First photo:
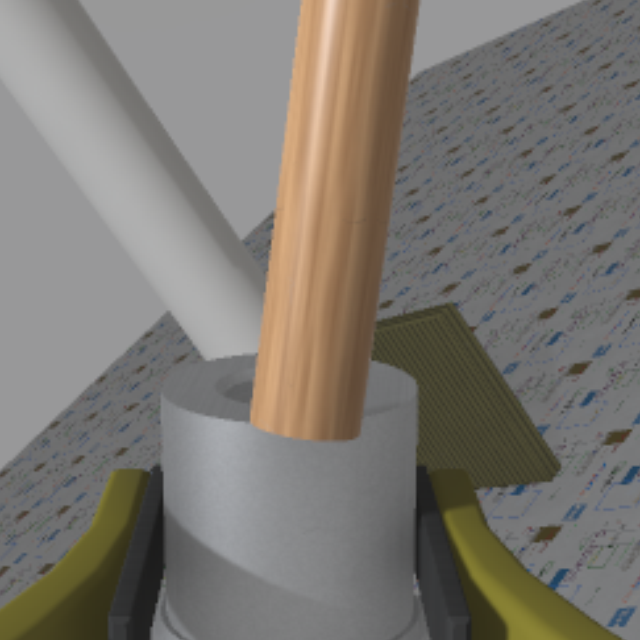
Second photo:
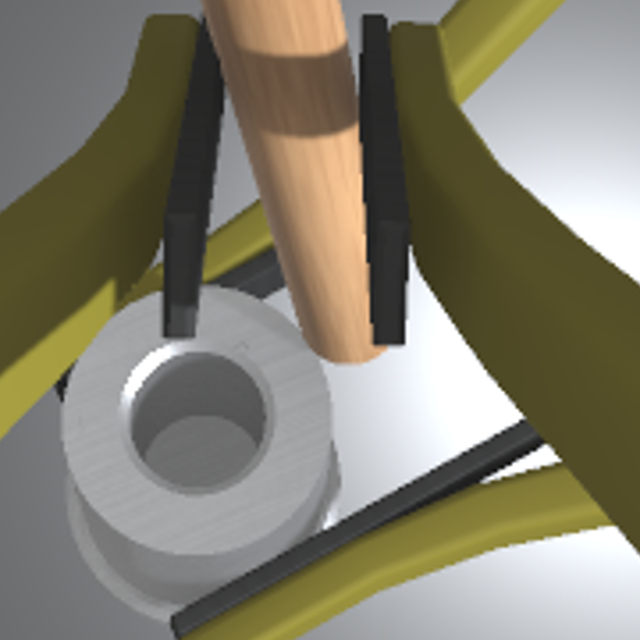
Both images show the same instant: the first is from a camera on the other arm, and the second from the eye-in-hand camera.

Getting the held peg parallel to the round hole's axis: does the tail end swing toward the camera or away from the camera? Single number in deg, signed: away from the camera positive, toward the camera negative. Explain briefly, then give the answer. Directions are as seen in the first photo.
If it were straight, the held peg would be seen about 72° from end-on
It's seen about 77° from end-on
Its tail end leans 77 - 72 = 5° away from the camera, so its tip points toward the camera
Answer: -5
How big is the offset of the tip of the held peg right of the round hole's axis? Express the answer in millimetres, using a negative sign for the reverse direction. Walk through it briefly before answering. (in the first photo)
Tip at (304, 426), round hole at (289, 385)
Gap along the axis ≈ 1.1 mm
Pushed straight in, it lands at (304, 439)
Its miss has a component of 15.6 px right
Scale that way ≈ 11.49 px/mm
Offset = 15.6 / 11.49 = 1.4 mm
Answer: 1.4
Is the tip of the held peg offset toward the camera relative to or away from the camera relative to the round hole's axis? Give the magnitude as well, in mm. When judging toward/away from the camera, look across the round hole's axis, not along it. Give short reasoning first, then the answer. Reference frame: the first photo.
The first photo: tip at (304, 426), round hole at (289, 385)
The second photo: tip at (349, 316), round hole at (197, 415)
Let g be the gap along the axis, d the offset away from the first photo's camera, and s the offset to the right in the first photo
s ≈ 1.4 mm
In the first photo it looks -3.4 mm out along the axis: 0.96 g + 0.28 d = -3.4
In the second photo it looks 14.3 mm across the axis (right is positive): -0.93 d - 0.37 s = 14.3
Solving: g = 1.1 mm, d = -15.9 mm
Answer: Toward, 15.9 mm
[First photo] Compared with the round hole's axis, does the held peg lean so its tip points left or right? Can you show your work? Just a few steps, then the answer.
Tip at (304, 426)
30 mm back along its center line: (353, 54)
If it were straight, that would be at (304, 52)
The difference has a component of 49.7 px right
At about 12.95 px/mm, that's 49.7 / 12.95 = 3.8 mm
Its tail end leans asin(3.8 / 30) = 7° that way, so its tip points left
Answer: Left
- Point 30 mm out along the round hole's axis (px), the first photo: (287, 52)
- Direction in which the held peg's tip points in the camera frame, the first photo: [-0.12, 0.97, 0.19]
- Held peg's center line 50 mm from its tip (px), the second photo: (279, 34)
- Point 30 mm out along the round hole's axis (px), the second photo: (187, 303)
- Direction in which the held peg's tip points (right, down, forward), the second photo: [0.12, 0.57, 0.81]
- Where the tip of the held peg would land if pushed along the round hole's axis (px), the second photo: (349, 319)
